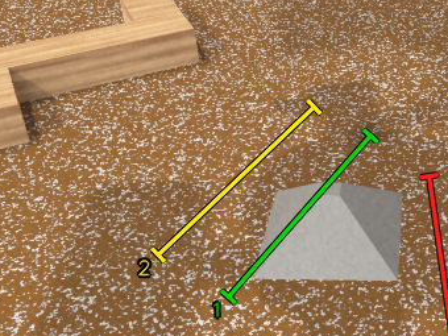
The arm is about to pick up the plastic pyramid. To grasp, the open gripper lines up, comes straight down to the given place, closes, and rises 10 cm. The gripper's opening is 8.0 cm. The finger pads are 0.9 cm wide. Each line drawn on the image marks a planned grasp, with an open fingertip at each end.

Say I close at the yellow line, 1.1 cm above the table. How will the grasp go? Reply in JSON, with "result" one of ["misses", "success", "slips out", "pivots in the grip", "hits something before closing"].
{"result": "misses"}
